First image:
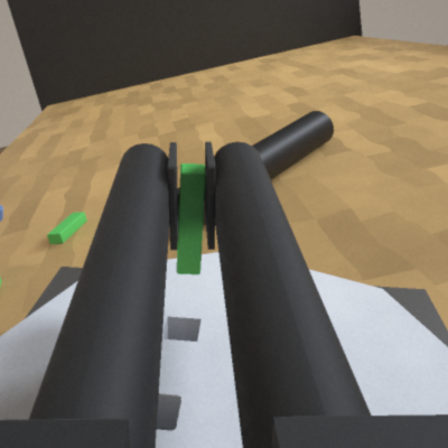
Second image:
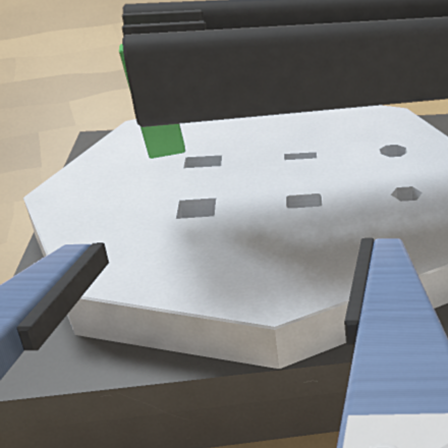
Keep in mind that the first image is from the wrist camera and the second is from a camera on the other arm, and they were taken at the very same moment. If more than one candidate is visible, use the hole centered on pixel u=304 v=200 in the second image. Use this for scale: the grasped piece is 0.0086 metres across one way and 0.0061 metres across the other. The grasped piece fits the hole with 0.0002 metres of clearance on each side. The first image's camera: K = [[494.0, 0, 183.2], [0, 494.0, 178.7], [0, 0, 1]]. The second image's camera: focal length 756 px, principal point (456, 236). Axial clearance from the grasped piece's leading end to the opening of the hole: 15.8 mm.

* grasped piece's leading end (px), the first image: (188, 267)
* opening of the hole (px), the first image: (163, 411)
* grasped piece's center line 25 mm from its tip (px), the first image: (192, 174)
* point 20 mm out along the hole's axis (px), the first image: (159, 333)
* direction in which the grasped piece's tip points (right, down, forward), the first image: [-0.04, 0.95, 0.30]
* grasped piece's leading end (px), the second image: (167, 151)
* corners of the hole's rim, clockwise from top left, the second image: (286, 195), (321, 193), (322, 205), (286, 208)
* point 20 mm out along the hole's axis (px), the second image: (298, 131)
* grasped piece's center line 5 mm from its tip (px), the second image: (162, 132)
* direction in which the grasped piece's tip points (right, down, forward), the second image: [0.04, 0.85, 0.52]
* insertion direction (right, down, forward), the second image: [-0.04, 0.84, 0.55]
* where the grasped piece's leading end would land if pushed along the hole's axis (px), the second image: (177, 206)
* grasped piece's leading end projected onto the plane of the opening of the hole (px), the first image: (189, 317)
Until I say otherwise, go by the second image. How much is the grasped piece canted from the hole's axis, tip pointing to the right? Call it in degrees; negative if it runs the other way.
4
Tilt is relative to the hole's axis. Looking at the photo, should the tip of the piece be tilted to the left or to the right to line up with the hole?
To the left.
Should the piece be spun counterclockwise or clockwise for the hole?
Clockwise
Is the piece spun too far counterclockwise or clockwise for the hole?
Counterclockwise
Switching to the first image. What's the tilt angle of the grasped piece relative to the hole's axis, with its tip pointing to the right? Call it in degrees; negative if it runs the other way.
-3
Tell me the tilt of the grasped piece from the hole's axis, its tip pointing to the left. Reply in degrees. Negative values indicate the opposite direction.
3
